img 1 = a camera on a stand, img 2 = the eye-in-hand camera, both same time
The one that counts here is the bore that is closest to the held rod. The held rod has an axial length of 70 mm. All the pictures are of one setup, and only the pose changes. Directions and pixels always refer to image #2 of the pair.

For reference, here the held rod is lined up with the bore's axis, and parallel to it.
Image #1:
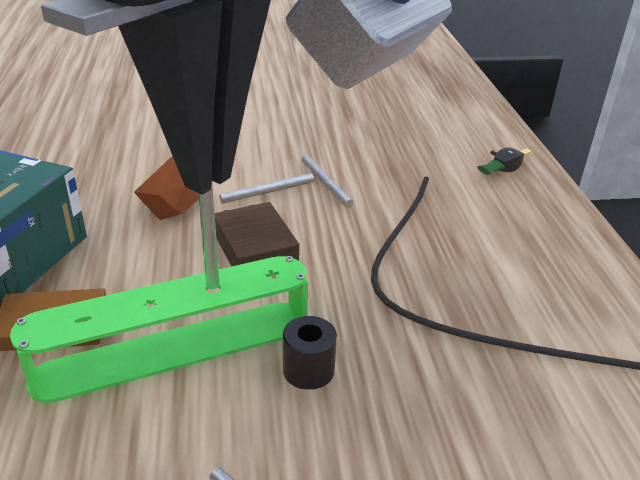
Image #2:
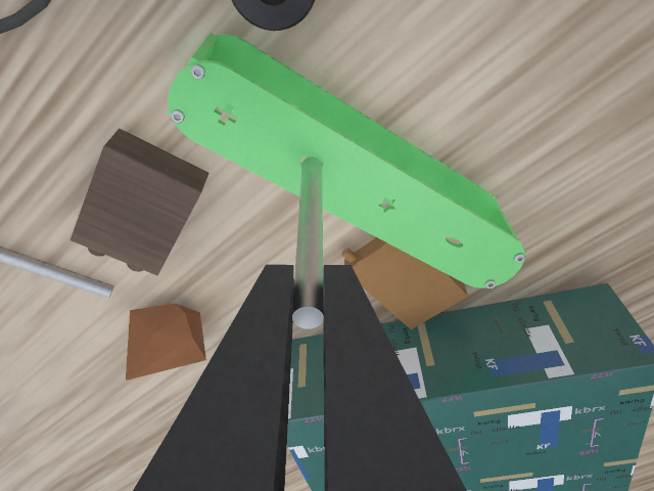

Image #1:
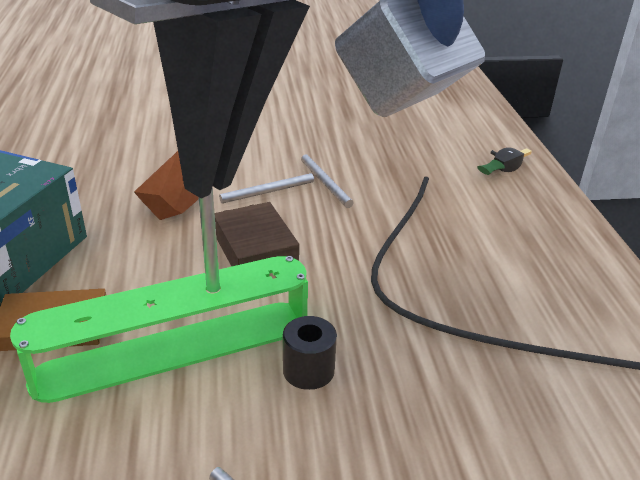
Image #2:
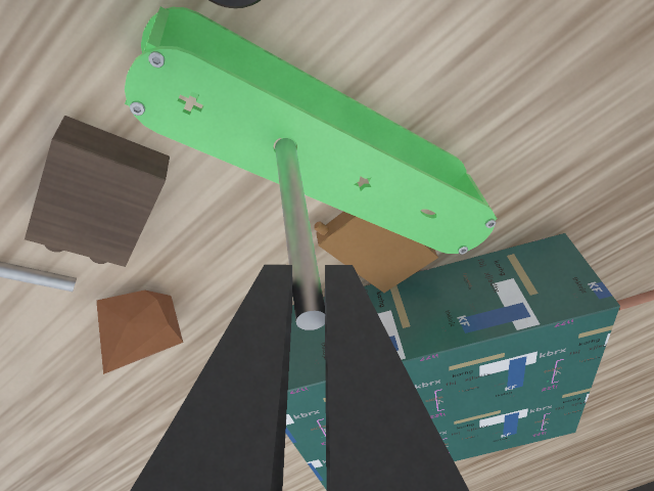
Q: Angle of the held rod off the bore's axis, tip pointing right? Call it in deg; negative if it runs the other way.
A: 0

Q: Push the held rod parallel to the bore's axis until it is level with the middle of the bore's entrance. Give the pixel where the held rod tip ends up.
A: [285, 147]

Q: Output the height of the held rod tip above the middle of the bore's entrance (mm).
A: 0.2 mm

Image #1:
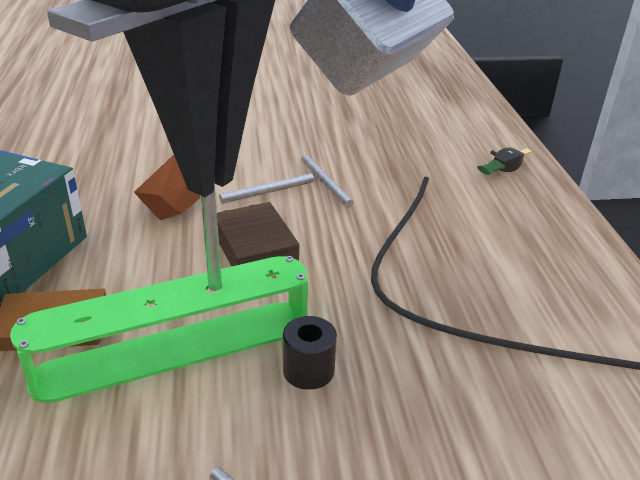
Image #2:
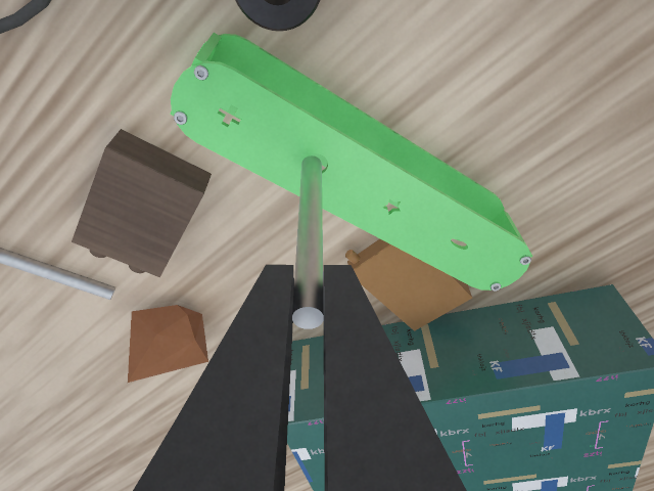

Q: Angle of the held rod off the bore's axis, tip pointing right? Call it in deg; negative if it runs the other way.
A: 0

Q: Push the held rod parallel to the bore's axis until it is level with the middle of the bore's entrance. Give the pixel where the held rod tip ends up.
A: [311, 164]

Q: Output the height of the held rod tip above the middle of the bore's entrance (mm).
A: 0.2 mm

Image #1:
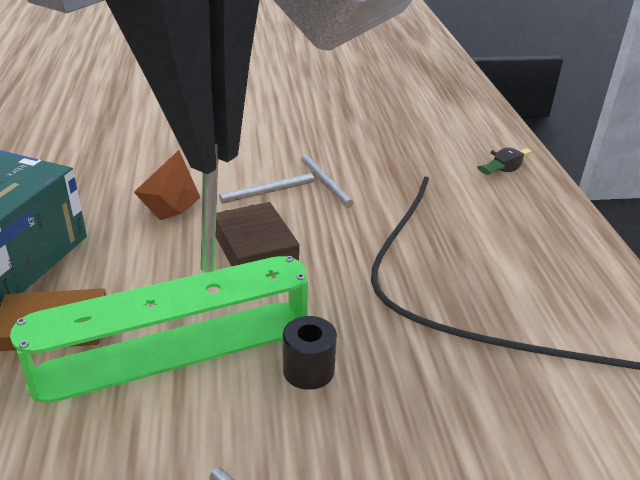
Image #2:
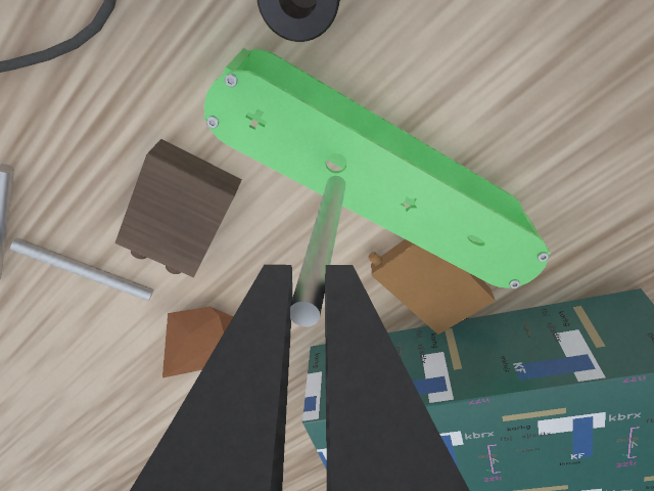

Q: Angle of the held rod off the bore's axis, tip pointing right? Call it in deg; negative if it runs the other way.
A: 4

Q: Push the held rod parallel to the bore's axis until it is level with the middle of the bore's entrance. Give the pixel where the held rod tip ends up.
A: [337, 170]

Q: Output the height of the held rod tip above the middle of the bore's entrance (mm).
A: 12.0 mm

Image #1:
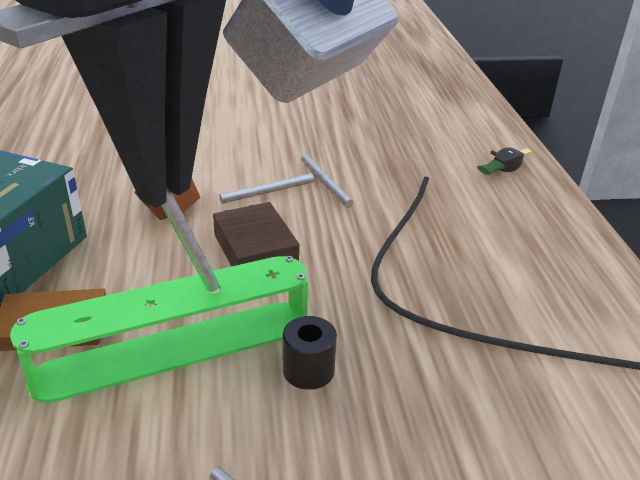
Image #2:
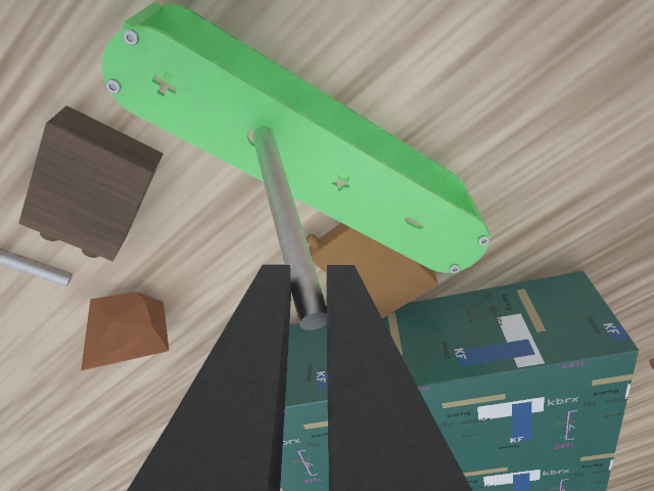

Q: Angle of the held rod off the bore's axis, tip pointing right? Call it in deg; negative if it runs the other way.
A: -17

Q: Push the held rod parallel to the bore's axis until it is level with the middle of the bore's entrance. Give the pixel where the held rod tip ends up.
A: [263, 131]

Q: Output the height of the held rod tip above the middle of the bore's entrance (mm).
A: 3.0 mm

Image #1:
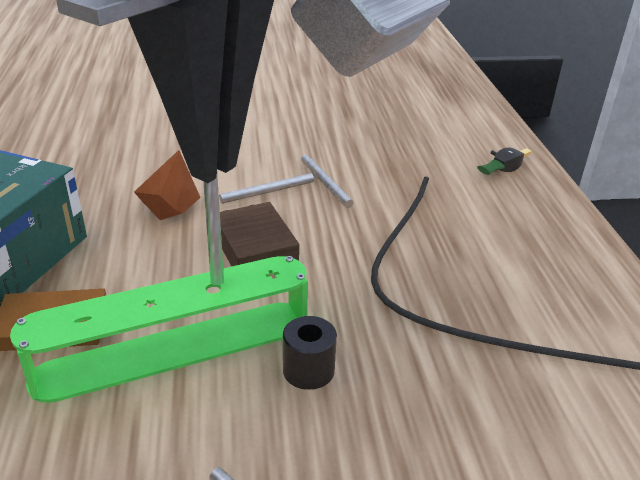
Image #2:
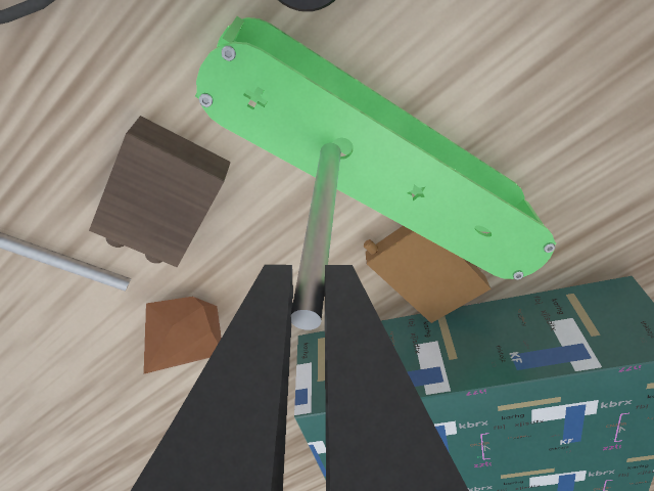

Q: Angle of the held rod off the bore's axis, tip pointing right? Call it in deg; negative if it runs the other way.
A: 6

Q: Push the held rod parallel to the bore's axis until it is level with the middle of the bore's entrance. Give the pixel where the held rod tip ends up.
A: [330, 149]

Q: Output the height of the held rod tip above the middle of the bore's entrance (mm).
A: 1.9 mm
